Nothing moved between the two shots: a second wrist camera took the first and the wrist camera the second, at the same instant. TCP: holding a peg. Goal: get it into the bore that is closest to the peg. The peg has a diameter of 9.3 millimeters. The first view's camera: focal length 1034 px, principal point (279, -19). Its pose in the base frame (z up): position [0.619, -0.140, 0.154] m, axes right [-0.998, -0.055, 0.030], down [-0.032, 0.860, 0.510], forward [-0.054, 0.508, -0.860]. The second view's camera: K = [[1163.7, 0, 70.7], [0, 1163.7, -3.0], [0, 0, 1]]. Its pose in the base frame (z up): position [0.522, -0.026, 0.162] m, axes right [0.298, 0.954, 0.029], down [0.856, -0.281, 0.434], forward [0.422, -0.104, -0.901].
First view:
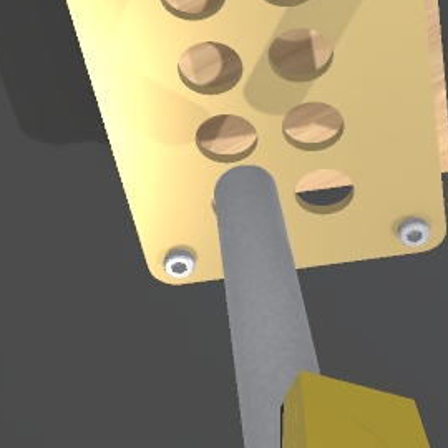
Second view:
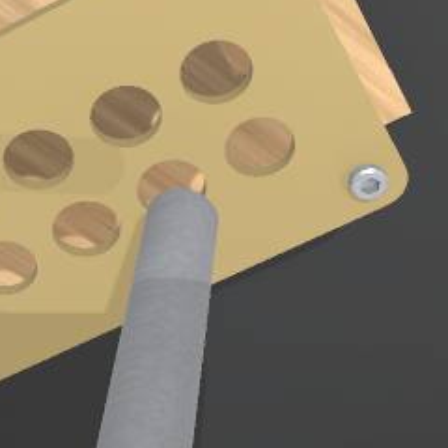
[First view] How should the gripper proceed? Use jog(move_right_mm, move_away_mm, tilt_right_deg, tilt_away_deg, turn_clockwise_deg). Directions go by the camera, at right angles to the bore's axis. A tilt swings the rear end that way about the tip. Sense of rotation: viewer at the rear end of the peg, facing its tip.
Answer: jog(-2.9, -1.1, -5, 11, 0)
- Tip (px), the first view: (245, 192)
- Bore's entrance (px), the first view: (226, 139)
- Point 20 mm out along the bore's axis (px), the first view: (224, 230)
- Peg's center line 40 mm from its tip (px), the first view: (278, 380)
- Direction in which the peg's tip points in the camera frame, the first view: [-0.12, -0.33, 0.93]
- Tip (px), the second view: (182, 218)
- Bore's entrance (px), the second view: (171, 189)
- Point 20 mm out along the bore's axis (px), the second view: (189, 282)
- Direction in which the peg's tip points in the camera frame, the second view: [0.18, -0.41, 0.90]
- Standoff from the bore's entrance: 11.0 mm
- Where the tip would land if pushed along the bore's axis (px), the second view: (173, 170)
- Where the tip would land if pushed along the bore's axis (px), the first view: (245, 144)
